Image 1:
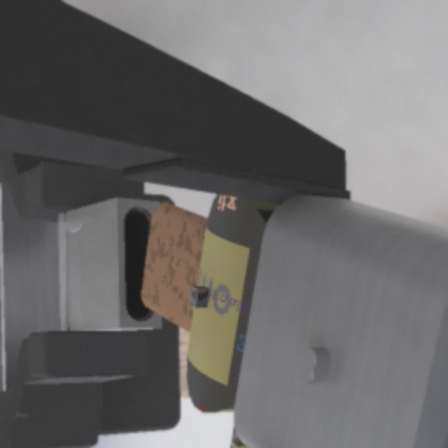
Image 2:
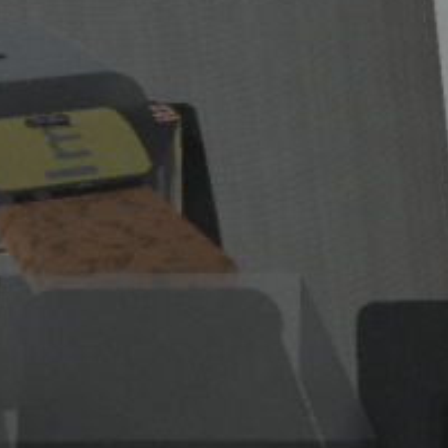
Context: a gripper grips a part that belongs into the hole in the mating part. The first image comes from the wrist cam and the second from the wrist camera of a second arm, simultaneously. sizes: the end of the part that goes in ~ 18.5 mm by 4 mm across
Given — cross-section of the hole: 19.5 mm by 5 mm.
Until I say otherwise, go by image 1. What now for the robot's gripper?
Tilt the part's back end 17° toward the top of the picture and 6° further from the camera, pivoting on its tip. Move the part 1.1 mm toward the bottom of the picture and 2.5 mm further from the camera. Then push it straight in.
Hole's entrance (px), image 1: [139, 264]
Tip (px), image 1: [156, 255]
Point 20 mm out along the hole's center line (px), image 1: [200, 254]
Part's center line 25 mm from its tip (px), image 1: [232, 292]
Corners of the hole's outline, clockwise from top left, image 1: [126, 210], [150, 212], [152, 317], [128, 317]
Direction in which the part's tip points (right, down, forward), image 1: [-0.54, -0.32, 0.77]
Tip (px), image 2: [148, 293]
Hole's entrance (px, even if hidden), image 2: [149, 326]
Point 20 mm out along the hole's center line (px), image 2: [134, 218]
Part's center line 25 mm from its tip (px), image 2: [63, 196]
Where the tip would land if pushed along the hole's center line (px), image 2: [158, 358]
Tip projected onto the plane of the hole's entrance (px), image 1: [127, 260]
